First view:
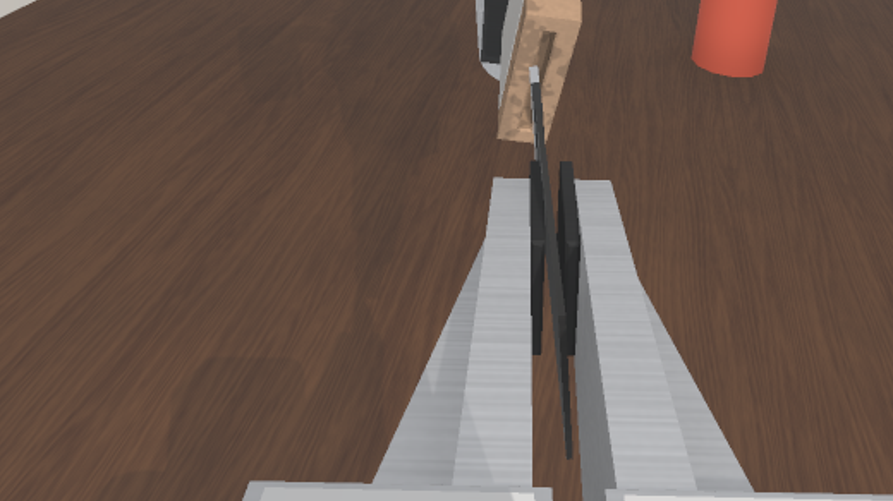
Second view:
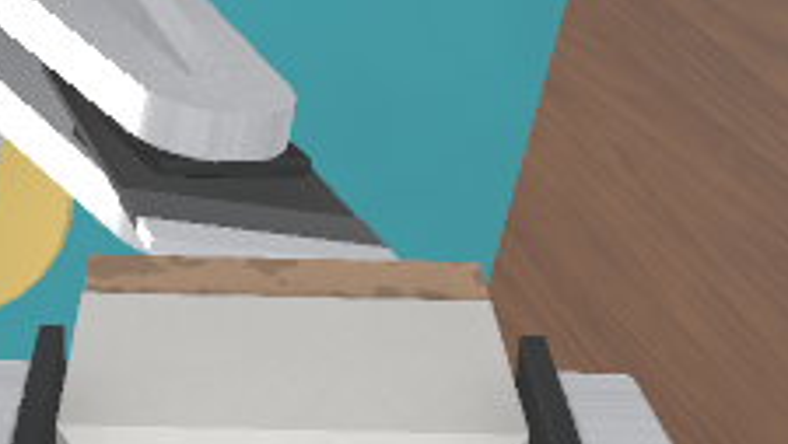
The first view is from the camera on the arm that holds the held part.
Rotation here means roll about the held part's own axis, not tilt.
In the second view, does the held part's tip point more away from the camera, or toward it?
Toward

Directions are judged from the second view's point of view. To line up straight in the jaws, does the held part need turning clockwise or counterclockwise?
Counterclockwise
